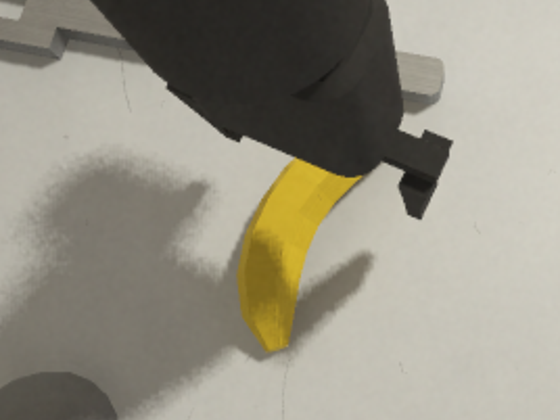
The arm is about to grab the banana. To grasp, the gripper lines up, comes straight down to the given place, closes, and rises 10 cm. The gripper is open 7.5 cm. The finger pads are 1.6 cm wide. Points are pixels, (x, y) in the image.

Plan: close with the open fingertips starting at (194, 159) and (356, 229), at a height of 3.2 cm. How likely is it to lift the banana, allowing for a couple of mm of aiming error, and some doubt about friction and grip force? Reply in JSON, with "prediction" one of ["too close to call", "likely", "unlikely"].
{"prediction": "unlikely"}
